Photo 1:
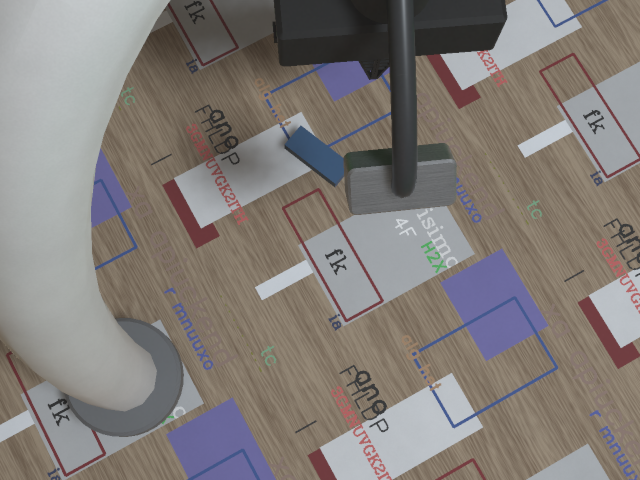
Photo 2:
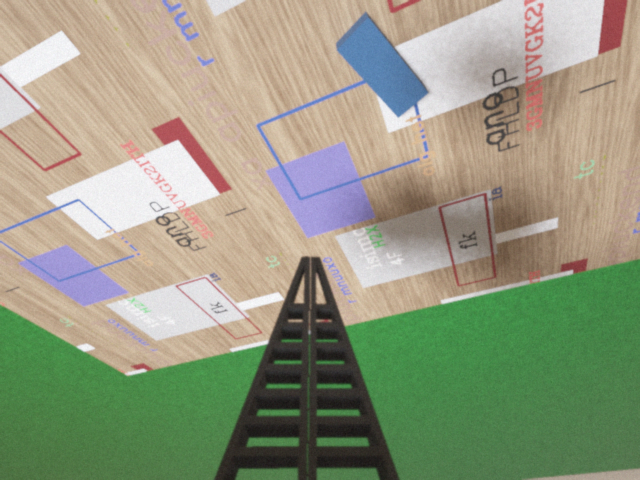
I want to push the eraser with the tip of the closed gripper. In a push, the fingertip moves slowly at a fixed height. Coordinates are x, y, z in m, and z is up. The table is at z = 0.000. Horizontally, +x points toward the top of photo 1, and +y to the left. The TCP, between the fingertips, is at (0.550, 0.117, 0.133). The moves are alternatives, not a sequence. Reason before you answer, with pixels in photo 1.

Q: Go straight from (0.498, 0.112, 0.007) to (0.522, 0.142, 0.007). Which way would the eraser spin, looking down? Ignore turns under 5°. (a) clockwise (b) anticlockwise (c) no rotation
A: Center of mass: (317, 156)
Path: (370, 196) to (332, 167)
The line of the push goes through the center of mass.
That leaves almost no lever to turn it.
Answer: c

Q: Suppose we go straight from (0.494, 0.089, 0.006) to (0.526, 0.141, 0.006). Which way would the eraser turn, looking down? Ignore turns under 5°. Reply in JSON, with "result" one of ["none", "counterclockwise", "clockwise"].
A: Center of mass: (317, 156)
Path: (398, 202) to (333, 163)
Looking along the push, its line passes 0.002 m right of the center of mass.
That leaves almost no lever to turn it.
Answer: {"result": "none"}

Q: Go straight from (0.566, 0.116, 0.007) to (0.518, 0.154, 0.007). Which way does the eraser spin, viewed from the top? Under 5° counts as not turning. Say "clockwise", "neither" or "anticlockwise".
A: Center of mass: (317, 156)
Path: (364, 116) to (317, 173)
Looking along the push, its line passes 0.009 m left of the center of mass.
Pushing on the left turns it clockwise.
Answer: clockwise
